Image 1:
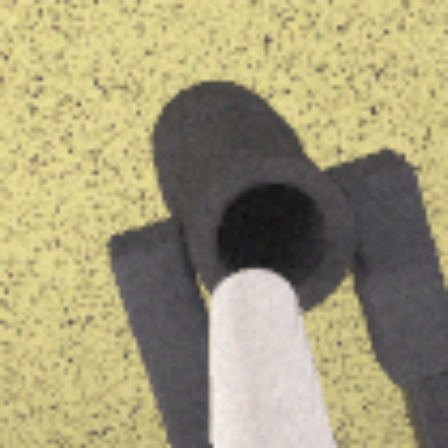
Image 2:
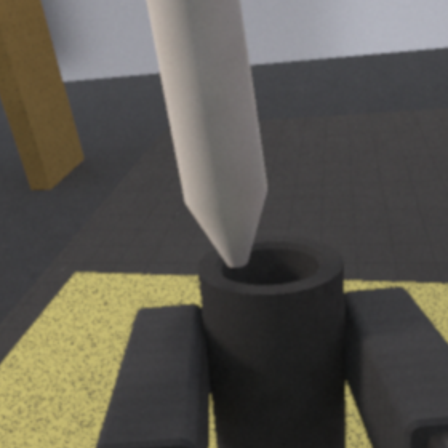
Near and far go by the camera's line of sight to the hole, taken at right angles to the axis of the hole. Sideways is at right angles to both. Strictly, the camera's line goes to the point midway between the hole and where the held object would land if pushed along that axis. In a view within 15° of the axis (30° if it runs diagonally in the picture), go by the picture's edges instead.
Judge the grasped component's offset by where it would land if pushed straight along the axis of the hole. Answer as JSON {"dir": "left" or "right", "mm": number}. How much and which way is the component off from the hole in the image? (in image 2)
{"dir": "left", "mm": 4.6}
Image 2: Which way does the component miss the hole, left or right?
left
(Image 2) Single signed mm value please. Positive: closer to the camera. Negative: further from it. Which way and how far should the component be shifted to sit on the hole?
-5.1
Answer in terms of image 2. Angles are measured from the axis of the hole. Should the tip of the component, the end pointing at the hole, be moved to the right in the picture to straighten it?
No
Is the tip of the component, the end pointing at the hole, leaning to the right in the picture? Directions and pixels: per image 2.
Yes
